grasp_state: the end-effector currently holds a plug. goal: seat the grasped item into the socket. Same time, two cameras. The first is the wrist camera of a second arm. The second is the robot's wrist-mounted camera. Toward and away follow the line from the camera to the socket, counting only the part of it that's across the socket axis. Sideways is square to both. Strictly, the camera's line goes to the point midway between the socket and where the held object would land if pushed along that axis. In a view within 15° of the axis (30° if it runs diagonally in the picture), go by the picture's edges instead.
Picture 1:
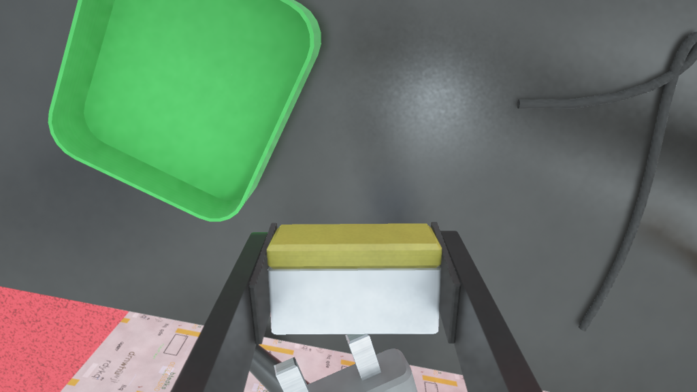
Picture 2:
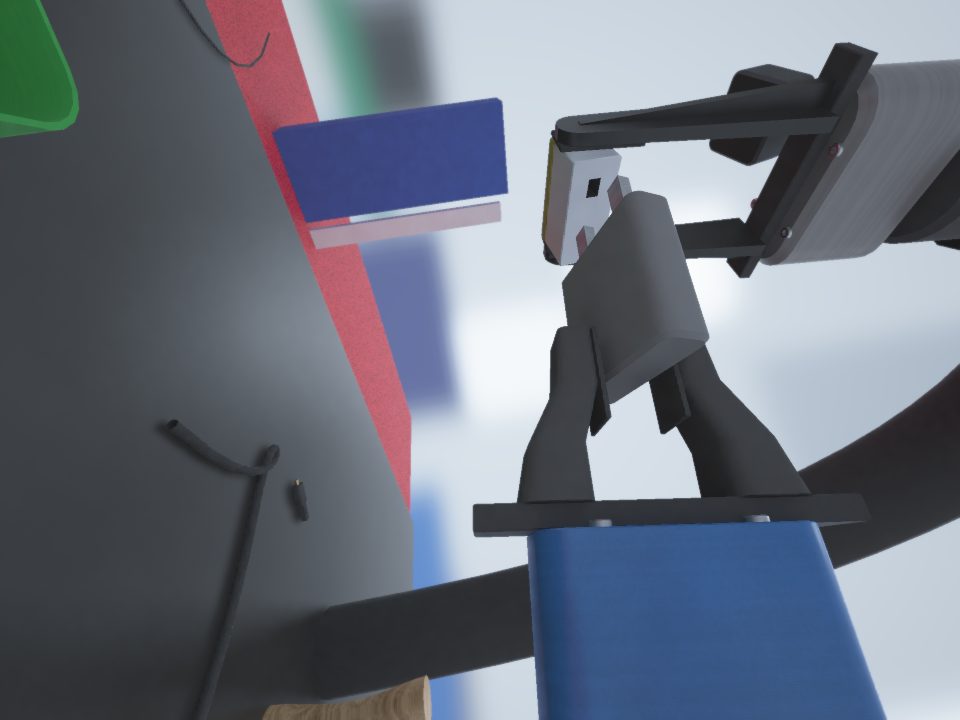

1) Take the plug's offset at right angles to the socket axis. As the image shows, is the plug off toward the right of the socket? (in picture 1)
No

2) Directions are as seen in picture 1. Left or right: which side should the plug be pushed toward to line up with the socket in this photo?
right

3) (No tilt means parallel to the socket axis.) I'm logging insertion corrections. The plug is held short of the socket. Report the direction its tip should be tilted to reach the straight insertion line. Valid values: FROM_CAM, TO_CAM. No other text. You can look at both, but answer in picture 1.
FROM_CAM

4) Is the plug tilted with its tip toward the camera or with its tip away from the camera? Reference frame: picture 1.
It's tilted 13° with its tip toward the camera.

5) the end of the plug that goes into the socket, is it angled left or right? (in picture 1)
left

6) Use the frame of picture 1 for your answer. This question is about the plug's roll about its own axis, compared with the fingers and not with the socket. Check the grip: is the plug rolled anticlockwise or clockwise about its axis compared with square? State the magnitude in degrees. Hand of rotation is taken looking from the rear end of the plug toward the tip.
Clockwise, 16°

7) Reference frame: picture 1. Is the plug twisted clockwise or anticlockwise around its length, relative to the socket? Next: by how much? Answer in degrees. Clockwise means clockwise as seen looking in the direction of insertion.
Clockwise, 16°

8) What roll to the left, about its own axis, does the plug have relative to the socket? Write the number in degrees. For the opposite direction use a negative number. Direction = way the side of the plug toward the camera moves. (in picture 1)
-16

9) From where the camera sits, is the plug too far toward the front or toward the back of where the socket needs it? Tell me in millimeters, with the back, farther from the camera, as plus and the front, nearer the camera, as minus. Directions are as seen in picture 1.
+3.2 mm

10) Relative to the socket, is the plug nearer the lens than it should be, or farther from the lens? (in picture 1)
Farther
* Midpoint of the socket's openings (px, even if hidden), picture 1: (354, 316)
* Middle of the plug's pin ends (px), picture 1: (321, 349)
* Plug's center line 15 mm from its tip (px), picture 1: (335, 384)
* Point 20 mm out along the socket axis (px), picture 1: (355, 380)
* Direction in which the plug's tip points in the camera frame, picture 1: [-0.26, -0.85, -0.45]
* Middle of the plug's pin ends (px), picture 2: (599, 208)
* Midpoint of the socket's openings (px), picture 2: (588, 216)
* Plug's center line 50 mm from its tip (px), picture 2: (625, 333)
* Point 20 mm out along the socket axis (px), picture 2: (612, 244)
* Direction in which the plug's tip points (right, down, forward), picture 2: [-0.03, -0.90, 0.45]
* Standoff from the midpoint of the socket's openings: 11.9 mm
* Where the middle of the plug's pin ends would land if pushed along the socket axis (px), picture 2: (585, 192)
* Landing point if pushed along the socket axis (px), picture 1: (320, 311)
